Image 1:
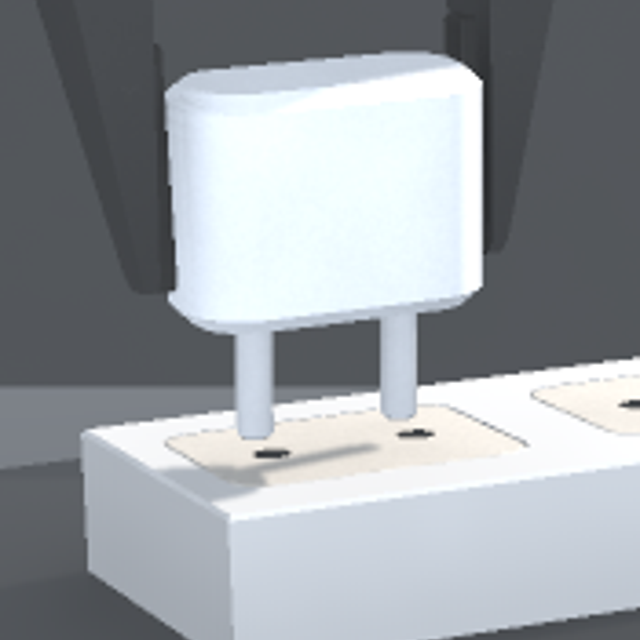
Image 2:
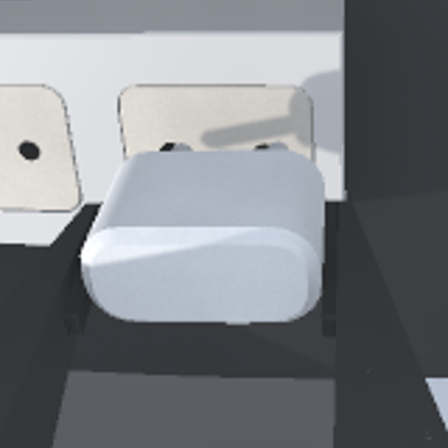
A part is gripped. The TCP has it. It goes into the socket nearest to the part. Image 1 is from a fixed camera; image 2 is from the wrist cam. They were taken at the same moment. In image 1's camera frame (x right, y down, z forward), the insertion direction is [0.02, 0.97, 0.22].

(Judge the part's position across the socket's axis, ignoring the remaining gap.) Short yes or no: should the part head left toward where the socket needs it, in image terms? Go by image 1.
No
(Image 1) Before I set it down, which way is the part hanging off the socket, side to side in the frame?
Left
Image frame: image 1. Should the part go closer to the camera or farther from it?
Farther
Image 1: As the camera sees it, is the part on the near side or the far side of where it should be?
the near side
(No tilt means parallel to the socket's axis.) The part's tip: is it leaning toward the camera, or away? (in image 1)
away
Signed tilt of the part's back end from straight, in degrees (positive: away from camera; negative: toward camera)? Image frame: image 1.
-4°
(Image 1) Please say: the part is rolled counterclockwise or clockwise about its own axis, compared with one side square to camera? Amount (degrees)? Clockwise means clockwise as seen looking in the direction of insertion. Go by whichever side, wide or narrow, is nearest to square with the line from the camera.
24° counterclockwise
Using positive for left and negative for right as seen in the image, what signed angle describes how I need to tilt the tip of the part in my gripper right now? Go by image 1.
-2°
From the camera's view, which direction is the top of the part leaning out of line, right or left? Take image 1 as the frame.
Right
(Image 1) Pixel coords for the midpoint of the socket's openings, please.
(344, 443)
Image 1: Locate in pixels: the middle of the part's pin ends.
(327, 426)
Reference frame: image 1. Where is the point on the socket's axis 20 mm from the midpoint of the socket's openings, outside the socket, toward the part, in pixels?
(338, 284)
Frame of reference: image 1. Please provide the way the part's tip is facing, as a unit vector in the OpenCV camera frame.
[-0.01, 0.96, 0.29]
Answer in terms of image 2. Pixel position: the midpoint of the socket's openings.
(217, 153)
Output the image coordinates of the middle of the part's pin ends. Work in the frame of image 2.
(230, 151)
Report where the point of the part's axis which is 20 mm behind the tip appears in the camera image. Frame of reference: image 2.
(217, 204)
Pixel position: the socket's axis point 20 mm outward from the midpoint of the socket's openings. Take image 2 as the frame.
(204, 212)
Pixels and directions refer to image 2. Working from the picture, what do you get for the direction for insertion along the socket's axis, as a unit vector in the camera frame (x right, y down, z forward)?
[-0.05, -0.47, 0.88]
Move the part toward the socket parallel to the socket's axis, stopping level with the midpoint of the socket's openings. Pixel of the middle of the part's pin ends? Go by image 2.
(232, 142)
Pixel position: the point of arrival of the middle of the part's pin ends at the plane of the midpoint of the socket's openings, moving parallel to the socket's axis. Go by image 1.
(328, 451)
